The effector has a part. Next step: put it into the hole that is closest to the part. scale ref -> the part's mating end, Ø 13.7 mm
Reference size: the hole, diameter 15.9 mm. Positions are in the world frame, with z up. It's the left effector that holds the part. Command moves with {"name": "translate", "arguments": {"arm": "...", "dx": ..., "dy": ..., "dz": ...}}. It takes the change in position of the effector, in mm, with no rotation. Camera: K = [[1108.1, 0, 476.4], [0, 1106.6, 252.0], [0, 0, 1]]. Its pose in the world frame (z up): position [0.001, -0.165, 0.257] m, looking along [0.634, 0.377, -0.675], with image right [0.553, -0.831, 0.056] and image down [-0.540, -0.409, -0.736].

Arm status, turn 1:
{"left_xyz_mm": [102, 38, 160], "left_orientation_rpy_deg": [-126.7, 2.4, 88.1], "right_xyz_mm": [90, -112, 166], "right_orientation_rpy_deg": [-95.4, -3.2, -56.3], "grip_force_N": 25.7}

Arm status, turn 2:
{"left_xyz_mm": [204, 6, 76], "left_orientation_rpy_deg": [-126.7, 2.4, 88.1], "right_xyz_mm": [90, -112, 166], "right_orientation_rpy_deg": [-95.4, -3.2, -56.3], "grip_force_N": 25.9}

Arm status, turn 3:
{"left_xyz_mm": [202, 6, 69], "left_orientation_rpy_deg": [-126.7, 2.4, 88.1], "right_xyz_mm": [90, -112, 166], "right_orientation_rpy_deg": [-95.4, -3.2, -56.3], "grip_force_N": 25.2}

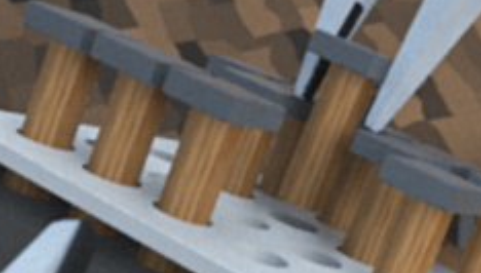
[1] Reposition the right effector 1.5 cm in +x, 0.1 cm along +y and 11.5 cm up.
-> {"name": "translate", "arguments": {"arm": "right", "dx": 15, "dy": 1, "dz": 115}}
